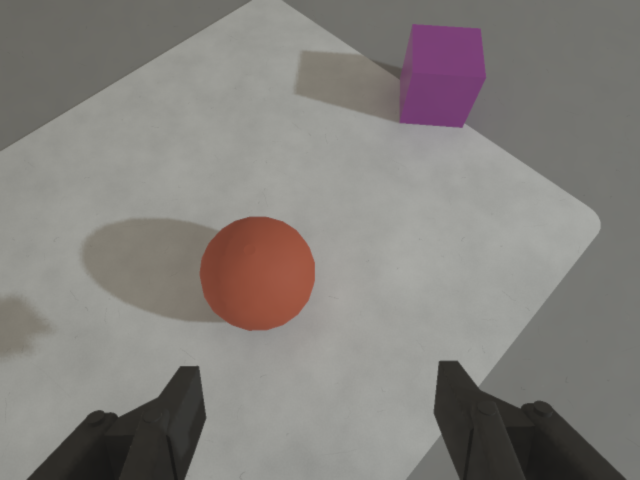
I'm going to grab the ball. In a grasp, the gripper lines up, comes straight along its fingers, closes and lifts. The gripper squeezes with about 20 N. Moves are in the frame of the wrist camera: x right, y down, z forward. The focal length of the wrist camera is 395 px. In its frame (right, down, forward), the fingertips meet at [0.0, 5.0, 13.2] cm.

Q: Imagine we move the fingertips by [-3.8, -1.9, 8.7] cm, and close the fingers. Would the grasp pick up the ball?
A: No

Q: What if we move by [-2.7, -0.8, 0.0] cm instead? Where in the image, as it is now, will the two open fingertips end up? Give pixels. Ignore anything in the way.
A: [123, 370] and [356, 365]

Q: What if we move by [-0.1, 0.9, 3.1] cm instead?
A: [222, 384] and [411, 380]

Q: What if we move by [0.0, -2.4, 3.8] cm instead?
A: [229, 303] and [409, 299]

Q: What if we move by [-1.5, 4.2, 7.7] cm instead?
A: [218, 417] and [365, 413]

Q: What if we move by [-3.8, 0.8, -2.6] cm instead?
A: [31, 461] and [321, 454]

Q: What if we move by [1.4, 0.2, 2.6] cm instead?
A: [257, 373] and [452, 369]

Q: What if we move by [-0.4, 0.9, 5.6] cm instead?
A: [228, 366] and [392, 363]
